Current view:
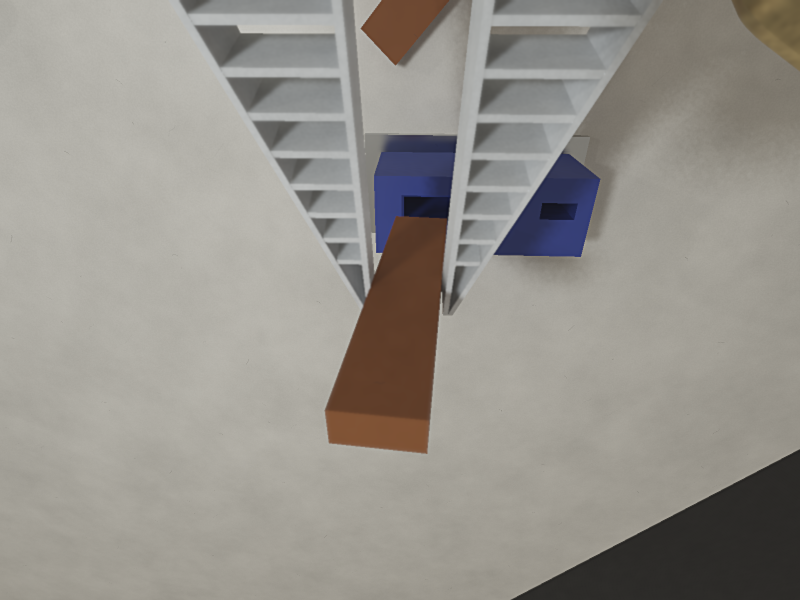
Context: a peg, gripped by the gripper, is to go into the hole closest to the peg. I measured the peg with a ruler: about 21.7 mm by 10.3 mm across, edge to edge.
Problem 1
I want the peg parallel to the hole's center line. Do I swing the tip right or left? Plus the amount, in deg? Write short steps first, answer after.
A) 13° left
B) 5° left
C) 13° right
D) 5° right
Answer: Tip at (421, 228)
50 mm back along its center line: (408, 287)
If it were straight, that would be at (421, 287)
The difference has a component of 13.3 px left
At about 3.03 px/mm, that's 13.3 / 3.03 = 4.4 mm
Its back end leans asin(4.4 / 50) = 5° that way, so its tip points right
Final answer: B
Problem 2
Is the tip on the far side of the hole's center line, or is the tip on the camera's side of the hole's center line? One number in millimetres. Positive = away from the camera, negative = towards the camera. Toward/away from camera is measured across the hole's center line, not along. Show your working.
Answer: Tip at (421, 228), hole at (428, 209)
Gap along the axis ≈ 17.0 mm
Pushed straight in, it lands at (420, 214)
Its miss has a component of 4.7 px away from the camera
Scale that way ≈ 2.08 px/mm
Offset = 4.7 / 2.08 = 2.3 mm
Final answer: +2.3
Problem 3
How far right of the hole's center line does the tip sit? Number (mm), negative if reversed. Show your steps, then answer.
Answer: Tip at (421, 228), hole at (428, 209)
Gap along the axis ≈ 17.0 mm
Pushed straight in, it lands at (420, 214)
Its miss has a component of 7.8 px left
Scale that way ≈ 2.17 px/mm
Offset = 7.8 / 2.17 = 3.6 mm
Final answer: -3.6
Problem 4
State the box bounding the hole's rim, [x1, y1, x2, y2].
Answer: [403, 197, 454, 221]
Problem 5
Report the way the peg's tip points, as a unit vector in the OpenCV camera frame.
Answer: [0.13, -0.53, 0.84]
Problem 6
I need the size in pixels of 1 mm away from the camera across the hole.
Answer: 2.1
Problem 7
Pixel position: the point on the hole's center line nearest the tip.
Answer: (429, 223)
